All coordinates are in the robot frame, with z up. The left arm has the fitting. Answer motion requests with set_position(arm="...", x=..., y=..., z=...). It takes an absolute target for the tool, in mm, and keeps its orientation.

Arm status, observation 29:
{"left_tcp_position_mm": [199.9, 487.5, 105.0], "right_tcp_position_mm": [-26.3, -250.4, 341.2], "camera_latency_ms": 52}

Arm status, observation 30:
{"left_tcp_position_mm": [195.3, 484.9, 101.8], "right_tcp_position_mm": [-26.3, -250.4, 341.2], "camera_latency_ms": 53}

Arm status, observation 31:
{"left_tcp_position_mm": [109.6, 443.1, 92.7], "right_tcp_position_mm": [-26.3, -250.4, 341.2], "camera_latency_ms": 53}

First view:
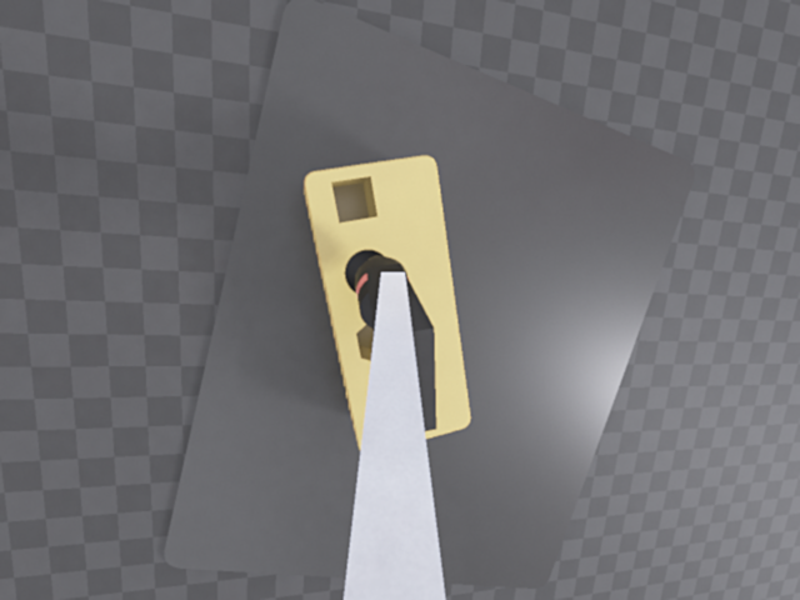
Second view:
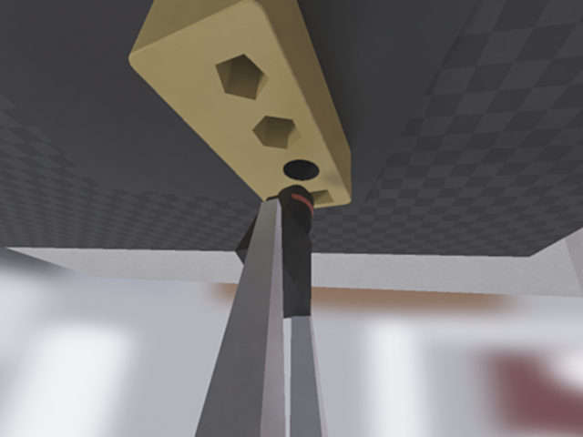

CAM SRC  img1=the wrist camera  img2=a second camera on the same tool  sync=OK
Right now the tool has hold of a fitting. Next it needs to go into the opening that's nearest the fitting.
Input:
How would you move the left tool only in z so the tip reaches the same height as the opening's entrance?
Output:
set_position(arm="left", x=109.6, y=443.1, z=78.8)

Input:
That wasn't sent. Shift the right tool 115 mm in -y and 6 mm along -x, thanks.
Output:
set_position(arm="right", x=-32.3, y=-365.4, z=341.2)
